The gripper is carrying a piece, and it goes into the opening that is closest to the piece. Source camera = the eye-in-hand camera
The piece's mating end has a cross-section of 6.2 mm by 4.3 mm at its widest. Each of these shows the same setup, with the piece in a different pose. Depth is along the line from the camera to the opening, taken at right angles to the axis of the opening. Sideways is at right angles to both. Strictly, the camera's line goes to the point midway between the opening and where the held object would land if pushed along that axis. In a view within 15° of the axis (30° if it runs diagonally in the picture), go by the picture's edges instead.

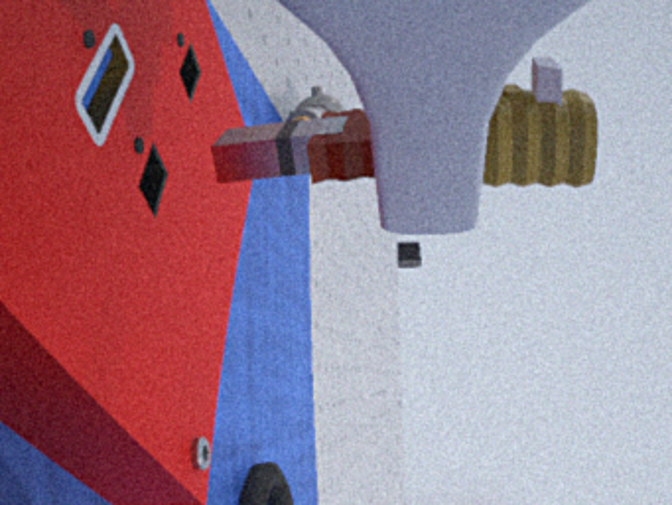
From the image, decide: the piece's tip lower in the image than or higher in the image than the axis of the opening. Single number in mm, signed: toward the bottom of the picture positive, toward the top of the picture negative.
-1.6
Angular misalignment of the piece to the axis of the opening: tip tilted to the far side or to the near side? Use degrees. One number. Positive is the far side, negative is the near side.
0
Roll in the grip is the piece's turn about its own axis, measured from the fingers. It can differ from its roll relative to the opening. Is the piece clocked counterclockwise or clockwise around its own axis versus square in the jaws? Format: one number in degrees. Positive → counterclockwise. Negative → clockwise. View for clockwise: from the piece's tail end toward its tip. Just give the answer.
-31
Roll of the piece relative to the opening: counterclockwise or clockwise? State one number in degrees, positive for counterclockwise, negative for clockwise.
-24
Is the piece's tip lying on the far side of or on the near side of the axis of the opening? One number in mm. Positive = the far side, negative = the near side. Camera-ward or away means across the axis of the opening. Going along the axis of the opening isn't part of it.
-3.9
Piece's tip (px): (221, 155)

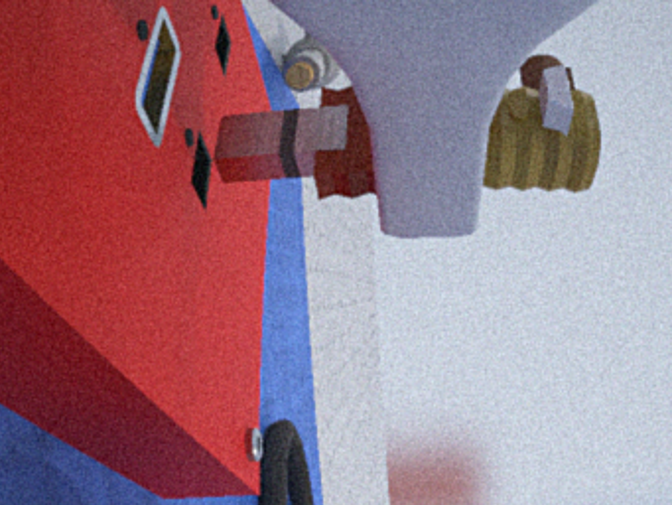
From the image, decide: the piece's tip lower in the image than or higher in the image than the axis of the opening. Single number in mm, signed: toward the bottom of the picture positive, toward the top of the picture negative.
-2.0
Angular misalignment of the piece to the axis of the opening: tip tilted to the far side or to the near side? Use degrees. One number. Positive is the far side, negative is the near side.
1
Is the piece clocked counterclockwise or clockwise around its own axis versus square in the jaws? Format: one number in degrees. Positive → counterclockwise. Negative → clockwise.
0
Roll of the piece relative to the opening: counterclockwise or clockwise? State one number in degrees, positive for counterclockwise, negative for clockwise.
0
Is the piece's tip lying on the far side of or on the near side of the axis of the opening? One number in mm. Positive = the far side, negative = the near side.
-1.2
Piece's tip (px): (221, 149)
